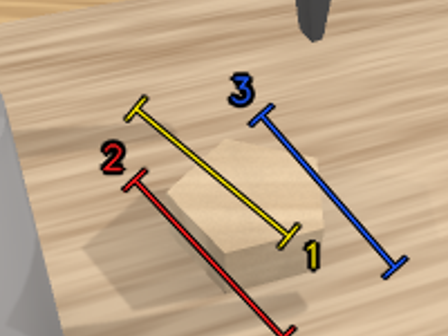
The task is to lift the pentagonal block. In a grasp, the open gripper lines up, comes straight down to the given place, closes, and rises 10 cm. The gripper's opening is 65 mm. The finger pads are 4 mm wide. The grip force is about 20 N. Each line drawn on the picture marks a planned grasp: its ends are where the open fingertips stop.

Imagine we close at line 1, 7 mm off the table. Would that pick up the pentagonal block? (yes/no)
no
